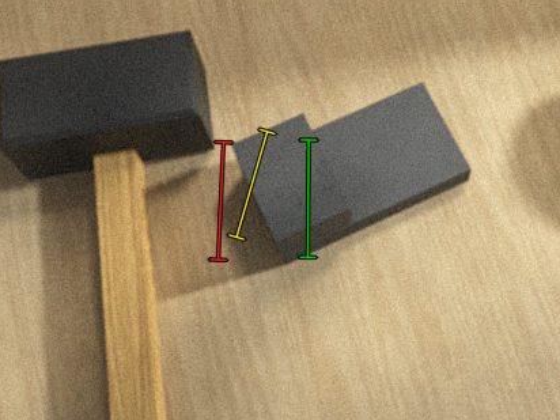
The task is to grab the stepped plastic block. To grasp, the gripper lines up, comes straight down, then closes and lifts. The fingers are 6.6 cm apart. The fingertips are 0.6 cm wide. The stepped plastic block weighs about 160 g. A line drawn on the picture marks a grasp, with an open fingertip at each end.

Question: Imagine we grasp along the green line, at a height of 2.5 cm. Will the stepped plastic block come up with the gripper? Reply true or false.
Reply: false
